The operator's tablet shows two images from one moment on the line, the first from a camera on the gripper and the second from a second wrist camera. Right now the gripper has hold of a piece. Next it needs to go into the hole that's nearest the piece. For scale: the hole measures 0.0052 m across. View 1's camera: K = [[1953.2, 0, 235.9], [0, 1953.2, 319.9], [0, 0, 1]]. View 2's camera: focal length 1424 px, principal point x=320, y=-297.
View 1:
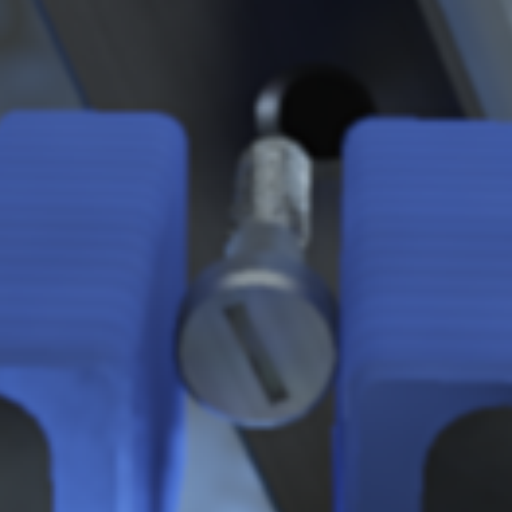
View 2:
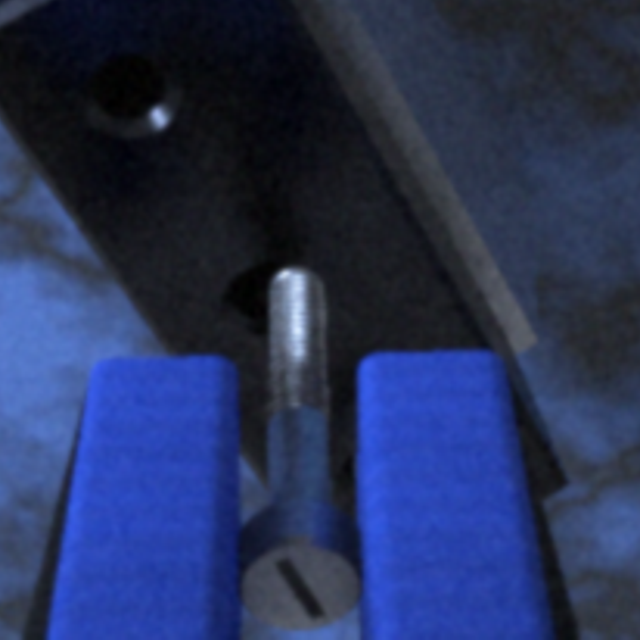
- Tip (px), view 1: x=273, y=171
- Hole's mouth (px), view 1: x=317, y=122
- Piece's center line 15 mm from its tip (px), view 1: x=263, y=277
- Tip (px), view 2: x=297, y=288
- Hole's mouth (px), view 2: x=265, y=299
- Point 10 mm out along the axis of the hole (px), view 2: x=290, y=406
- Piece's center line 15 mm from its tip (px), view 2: x=299, y=462
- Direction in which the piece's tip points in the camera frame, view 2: [-0.02, -0.35, 0.94]
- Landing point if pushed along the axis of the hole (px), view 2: x=292, y=269
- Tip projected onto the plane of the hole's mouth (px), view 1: x=280, y=160
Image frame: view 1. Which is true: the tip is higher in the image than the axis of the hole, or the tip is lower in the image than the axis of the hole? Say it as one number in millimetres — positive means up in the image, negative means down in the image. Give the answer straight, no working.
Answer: -2.4
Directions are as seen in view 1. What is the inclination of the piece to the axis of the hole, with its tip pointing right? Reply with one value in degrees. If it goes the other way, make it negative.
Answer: -10
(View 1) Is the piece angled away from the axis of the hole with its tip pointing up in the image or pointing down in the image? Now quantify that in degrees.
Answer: 1° up
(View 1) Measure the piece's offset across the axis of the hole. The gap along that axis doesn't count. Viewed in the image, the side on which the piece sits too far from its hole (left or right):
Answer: Left
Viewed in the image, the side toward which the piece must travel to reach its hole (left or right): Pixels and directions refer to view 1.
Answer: Right
